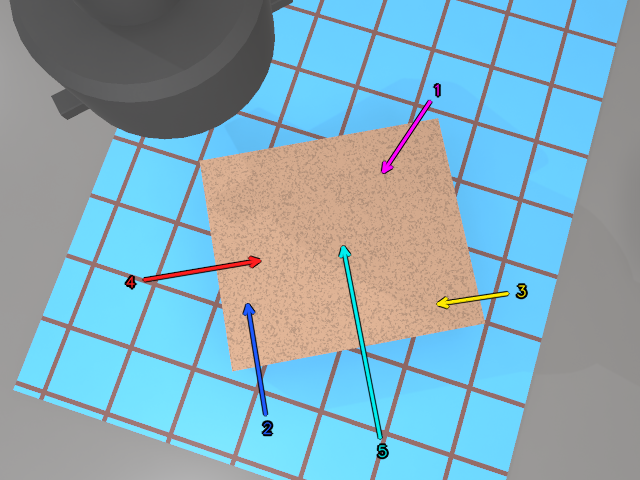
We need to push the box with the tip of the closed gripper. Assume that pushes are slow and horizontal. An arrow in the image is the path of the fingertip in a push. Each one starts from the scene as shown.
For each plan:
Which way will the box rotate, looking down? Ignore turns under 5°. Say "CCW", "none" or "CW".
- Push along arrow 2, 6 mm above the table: CW
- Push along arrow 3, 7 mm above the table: CW
